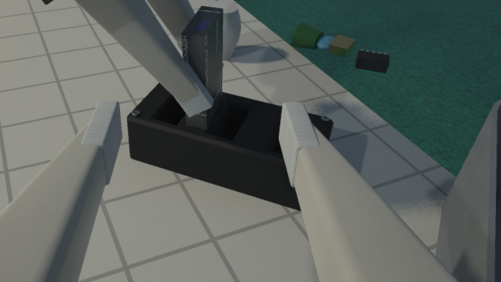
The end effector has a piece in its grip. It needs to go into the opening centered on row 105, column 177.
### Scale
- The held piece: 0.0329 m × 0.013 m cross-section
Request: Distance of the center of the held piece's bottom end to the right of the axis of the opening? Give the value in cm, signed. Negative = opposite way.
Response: 1.8
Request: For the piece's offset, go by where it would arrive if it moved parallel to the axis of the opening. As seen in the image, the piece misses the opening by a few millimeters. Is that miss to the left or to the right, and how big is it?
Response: To the right, 18 mm
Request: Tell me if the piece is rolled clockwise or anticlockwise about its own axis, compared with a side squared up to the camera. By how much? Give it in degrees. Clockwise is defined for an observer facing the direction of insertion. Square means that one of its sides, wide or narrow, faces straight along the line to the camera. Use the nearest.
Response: Clockwise, 19°
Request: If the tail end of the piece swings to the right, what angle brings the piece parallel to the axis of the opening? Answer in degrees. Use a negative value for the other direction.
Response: 3
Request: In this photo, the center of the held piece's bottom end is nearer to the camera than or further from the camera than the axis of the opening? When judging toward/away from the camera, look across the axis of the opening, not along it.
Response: Nearer
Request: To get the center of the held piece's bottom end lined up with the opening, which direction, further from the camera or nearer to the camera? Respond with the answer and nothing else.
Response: Further
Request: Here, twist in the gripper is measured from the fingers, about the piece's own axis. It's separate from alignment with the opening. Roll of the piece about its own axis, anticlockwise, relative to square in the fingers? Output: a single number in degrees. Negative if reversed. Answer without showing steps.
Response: -9
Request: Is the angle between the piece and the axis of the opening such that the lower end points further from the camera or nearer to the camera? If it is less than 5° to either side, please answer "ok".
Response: ok
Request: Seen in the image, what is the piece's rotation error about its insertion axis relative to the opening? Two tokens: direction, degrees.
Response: anticlockwise 4
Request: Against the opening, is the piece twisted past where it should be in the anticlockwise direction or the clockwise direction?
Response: anticlockwise
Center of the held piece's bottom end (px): (204, 111)
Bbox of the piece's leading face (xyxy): [186, 94, 222, 129]
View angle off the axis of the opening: 56°
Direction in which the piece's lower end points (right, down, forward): [0.03, 0.74, 0.67]
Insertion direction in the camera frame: [-0.02, 0.79, 0.62]
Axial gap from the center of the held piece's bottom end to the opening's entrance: 0.2 cm
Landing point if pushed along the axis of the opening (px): (204, 113)
